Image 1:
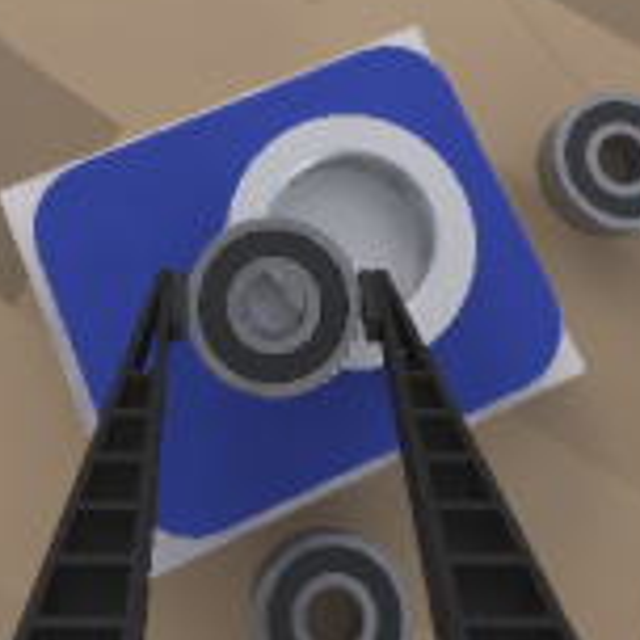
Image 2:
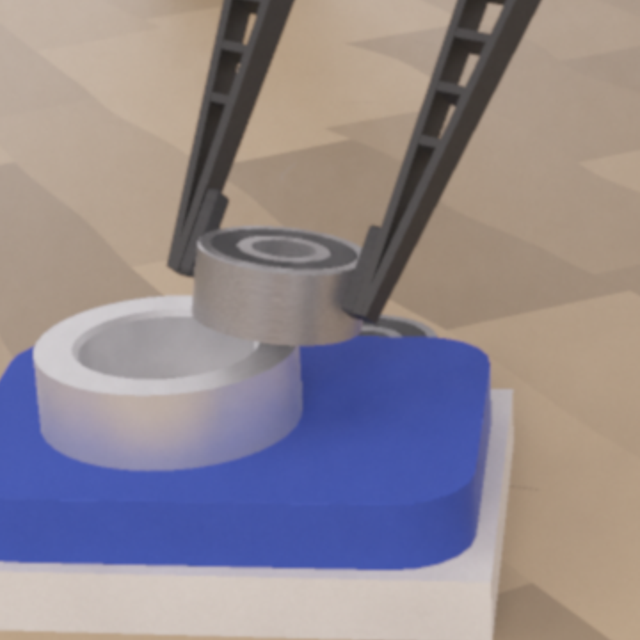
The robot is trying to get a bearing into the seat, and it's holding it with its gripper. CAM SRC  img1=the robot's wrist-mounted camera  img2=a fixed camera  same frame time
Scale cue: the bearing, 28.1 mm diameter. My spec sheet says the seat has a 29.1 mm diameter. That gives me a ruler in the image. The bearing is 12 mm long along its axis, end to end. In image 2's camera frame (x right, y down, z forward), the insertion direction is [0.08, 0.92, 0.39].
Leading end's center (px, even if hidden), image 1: (271, 301)
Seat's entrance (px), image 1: (352, 237)
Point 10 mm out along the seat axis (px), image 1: (363, 228)
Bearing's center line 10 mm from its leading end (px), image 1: (273, 304)
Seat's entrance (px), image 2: (165, 343)
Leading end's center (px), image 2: (276, 318)
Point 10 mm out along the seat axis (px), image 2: (161, 285)
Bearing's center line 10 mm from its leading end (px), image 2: (282, 260)
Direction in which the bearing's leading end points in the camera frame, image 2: [-0.08, 0.94, 0.33]
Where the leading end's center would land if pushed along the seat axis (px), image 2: (277, 332)
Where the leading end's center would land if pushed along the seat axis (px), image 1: (270, 303)

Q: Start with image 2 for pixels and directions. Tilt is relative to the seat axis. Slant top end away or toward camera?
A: toward

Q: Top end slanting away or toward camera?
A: away

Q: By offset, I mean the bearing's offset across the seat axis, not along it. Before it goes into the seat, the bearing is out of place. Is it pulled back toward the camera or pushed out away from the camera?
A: Pushed out

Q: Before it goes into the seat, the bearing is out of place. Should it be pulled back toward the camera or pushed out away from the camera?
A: Pulled back

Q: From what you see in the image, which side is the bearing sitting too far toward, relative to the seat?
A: The right

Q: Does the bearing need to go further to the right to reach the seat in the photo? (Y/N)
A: N

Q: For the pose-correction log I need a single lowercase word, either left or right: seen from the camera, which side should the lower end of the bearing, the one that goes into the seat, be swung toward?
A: right
